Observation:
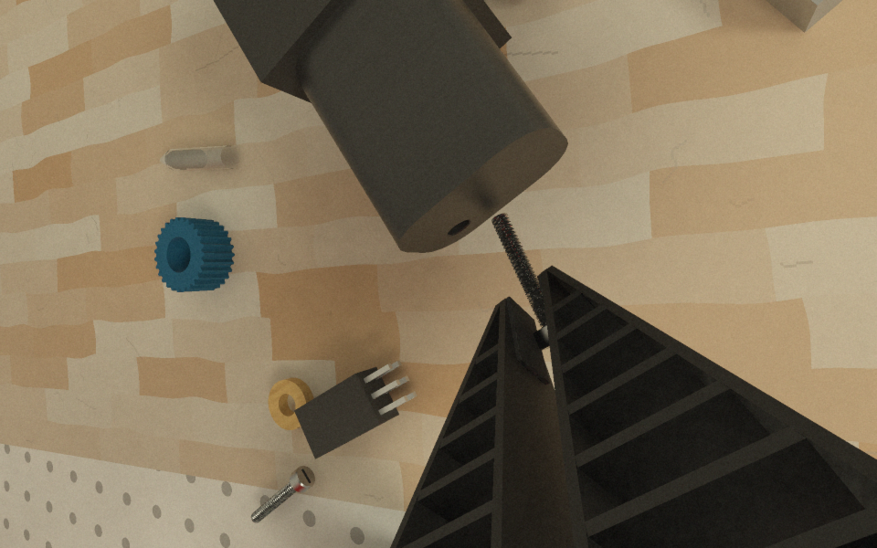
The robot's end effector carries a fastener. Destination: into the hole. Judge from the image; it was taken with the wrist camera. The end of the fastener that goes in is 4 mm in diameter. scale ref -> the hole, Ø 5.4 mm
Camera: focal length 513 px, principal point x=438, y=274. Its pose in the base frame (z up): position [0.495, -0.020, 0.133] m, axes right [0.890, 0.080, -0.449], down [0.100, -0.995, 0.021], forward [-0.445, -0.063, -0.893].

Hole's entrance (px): x=459, y=228
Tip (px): x=499, y=217
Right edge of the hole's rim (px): x=469, y=221
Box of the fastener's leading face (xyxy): [491, 212, 507, 221]
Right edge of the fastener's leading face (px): x=507, y=213
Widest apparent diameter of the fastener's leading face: 18 px
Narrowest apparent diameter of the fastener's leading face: 6 px
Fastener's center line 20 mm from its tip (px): x=537, y=300
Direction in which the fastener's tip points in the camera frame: [-0.37, -0.89, 0.27]
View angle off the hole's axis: 73°
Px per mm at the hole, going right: 4.8
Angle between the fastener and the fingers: 45°
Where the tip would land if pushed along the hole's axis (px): x=495, y=211

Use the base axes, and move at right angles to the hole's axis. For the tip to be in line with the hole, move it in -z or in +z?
+z

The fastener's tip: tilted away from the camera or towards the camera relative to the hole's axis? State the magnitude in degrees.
Away, 3°

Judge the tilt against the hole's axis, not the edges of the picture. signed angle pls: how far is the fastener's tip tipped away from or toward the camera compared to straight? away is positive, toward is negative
+3°

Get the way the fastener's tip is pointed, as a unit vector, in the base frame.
[-0.54, 0.84, -0.10]

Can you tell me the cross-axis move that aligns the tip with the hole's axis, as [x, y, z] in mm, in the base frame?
[-5.1, -4.3, 7.0]

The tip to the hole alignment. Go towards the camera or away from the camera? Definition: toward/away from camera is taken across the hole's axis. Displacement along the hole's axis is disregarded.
Towards

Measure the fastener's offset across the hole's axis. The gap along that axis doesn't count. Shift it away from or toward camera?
Toward

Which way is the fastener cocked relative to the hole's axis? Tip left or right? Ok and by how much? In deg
Right, 9°

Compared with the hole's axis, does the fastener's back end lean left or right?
Left

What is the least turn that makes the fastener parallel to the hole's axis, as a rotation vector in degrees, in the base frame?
[4, 4, 7]
